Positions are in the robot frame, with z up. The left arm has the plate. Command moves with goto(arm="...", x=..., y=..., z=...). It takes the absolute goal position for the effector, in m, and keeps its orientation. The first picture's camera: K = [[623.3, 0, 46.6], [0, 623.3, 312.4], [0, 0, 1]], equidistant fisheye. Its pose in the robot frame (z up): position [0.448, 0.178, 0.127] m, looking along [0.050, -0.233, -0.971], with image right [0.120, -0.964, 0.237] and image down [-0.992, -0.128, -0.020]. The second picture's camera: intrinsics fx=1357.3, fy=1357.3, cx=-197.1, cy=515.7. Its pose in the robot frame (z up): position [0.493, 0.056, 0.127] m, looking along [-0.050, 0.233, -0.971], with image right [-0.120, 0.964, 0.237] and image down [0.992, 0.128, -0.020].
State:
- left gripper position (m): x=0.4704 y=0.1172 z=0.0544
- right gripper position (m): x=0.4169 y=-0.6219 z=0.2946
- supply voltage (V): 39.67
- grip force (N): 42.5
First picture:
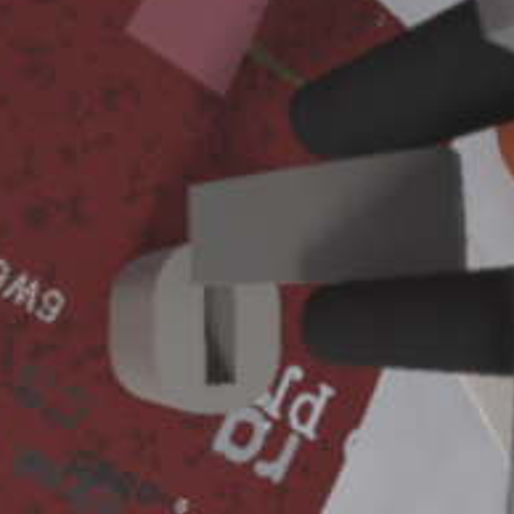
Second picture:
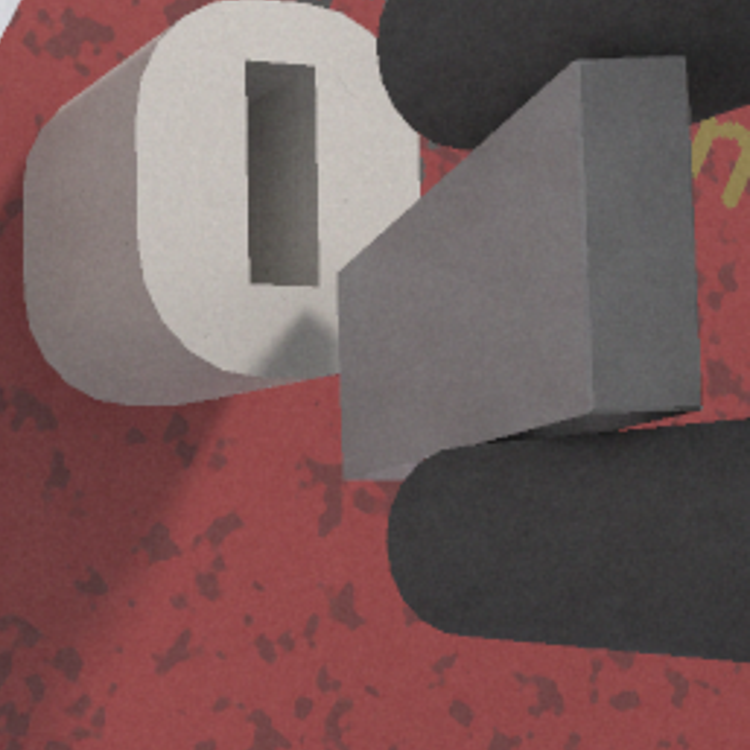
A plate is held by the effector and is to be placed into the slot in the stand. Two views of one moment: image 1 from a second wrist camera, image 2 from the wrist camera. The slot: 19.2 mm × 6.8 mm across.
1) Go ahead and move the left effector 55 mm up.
goto(arm="left", x=0.4704, y=0.1172, z=0.1094)
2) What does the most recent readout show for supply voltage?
39.67 V
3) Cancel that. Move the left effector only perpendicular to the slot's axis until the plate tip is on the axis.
goto(arm="left", x=0.4537, y=0.1089, z=0.0544)
